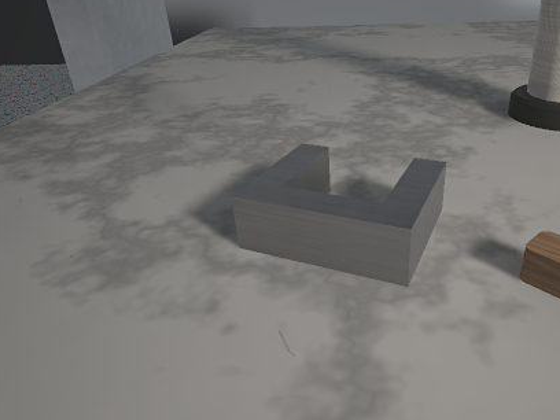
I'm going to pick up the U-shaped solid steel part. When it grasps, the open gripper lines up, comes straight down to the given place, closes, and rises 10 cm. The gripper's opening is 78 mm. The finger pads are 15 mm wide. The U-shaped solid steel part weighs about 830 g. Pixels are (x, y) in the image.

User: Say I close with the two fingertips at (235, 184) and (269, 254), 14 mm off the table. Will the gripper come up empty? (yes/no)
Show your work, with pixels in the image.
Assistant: Way in: clear.
The fingers overlap it by 15 mm from their tips.
They meet a corner or a slope.
That's too steep for friction to hold.
Answer: yes
